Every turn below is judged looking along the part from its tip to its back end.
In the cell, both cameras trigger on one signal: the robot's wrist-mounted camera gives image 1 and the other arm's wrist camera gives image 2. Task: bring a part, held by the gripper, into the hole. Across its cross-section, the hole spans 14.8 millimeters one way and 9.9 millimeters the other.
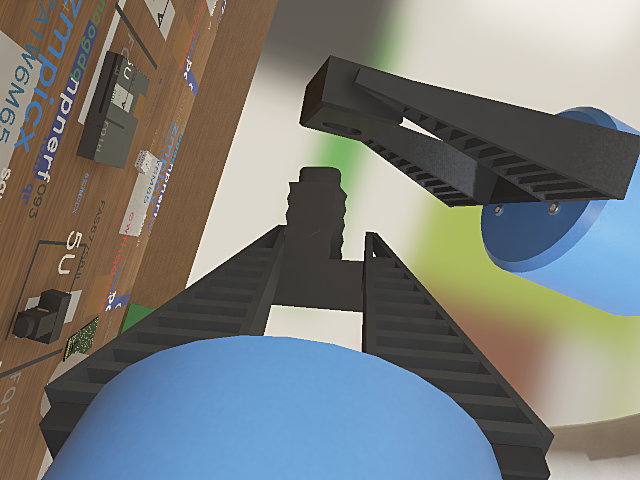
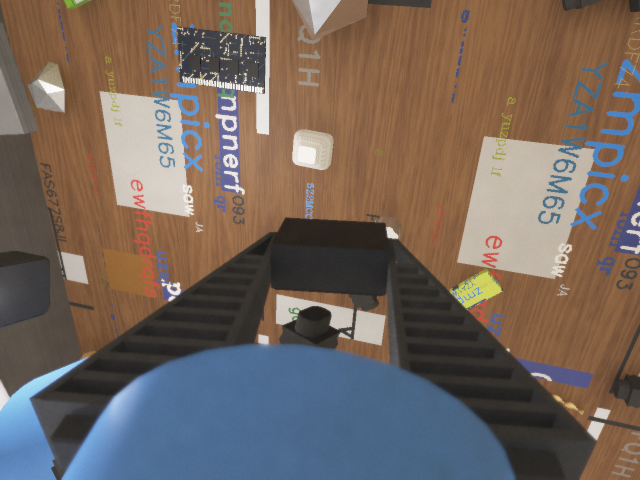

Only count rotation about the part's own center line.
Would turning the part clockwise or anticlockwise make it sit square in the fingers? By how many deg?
anticlockwise, 14°
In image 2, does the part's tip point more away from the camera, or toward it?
toward
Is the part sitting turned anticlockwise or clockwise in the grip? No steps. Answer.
clockwise
